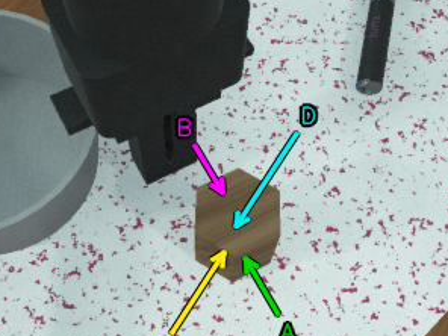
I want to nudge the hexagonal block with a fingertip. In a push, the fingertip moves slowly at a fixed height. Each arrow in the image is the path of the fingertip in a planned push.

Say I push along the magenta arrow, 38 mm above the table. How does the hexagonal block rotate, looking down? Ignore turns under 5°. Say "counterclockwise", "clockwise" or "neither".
neither
